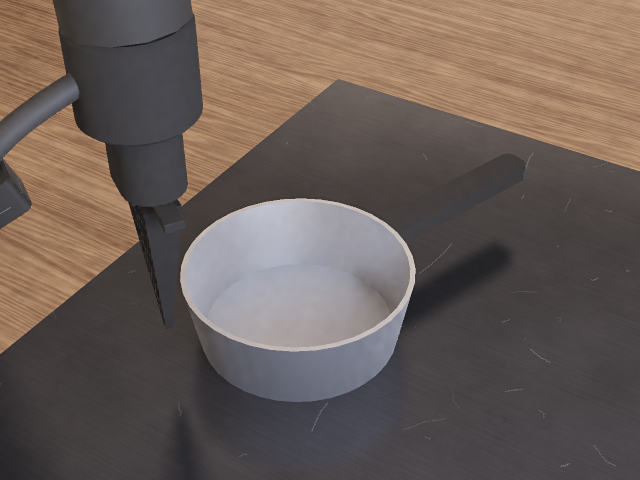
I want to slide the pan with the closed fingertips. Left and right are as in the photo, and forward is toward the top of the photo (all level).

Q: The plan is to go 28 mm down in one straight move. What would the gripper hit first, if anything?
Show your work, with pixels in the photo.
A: Path of the gripper's tip: (168, 325) to (172, 355)
Height above the table: 42 mm to 14 mm
Nothing is in the way.
Answer: Nothing
